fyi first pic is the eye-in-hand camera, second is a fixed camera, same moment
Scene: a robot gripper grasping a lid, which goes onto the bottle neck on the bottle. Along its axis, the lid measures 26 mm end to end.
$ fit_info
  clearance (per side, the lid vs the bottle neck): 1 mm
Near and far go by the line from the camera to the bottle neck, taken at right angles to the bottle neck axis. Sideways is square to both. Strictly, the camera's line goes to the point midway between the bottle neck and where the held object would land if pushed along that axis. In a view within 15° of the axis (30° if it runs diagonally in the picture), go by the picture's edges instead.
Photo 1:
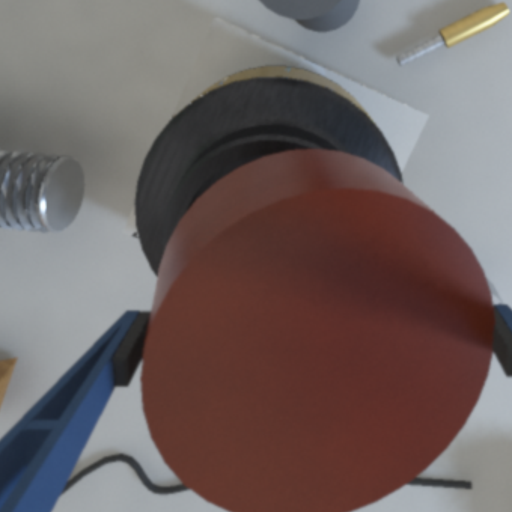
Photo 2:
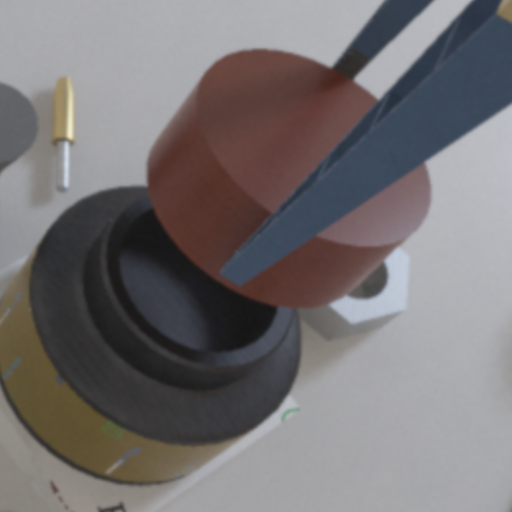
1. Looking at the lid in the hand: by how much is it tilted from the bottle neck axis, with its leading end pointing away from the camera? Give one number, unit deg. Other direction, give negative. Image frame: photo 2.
-9

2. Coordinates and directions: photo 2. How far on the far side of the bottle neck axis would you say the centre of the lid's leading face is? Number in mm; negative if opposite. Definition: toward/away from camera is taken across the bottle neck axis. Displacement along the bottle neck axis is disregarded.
+8.3

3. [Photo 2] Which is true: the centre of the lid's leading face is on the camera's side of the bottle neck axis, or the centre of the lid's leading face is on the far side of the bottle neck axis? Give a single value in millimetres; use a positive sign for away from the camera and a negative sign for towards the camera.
+8.3

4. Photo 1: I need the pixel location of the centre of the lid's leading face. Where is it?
x=305, y=285

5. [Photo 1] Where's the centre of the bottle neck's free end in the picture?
x=270, y=238

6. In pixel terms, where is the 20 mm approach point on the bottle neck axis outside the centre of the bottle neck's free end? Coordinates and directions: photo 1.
x=266, y=275

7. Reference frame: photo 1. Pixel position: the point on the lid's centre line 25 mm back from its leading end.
x=331, y=357

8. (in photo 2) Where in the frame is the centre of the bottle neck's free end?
x=199, y=274

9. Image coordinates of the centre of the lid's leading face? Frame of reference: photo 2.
x=255, y=208

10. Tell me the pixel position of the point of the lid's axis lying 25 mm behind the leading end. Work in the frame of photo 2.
x=311, y=145

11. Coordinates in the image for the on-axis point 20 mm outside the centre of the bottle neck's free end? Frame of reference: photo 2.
x=234, y=239

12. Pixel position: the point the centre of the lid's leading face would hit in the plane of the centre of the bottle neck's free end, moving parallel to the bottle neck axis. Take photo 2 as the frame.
x=212, y=253

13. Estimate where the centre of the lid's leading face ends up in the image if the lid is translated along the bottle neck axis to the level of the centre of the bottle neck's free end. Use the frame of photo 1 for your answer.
x=303, y=238
